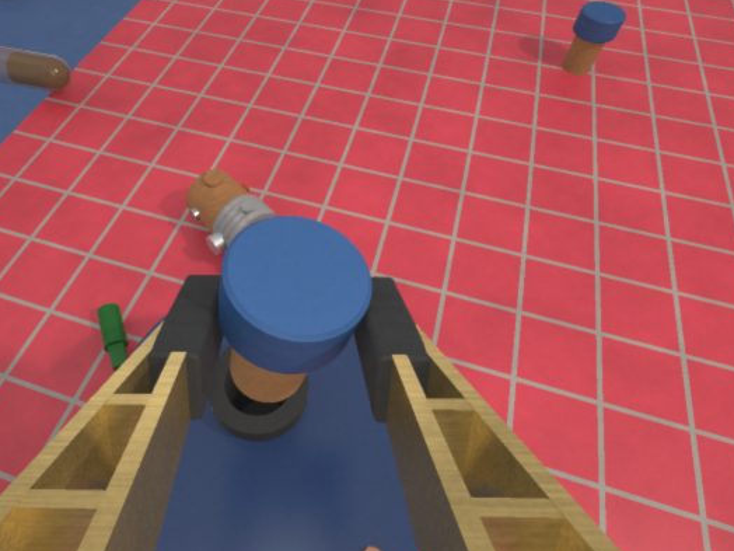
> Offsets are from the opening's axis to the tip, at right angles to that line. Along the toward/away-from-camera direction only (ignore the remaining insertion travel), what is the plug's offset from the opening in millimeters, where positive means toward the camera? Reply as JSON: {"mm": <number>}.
{"mm": 8.8}
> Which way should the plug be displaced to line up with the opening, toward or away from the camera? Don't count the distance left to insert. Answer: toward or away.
away
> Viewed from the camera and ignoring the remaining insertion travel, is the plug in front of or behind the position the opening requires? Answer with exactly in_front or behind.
in_front
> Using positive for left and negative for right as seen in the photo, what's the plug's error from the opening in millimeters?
-3.2 mm
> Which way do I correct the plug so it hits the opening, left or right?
left
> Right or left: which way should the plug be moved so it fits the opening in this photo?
left
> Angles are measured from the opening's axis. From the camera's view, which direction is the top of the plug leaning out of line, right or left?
Right
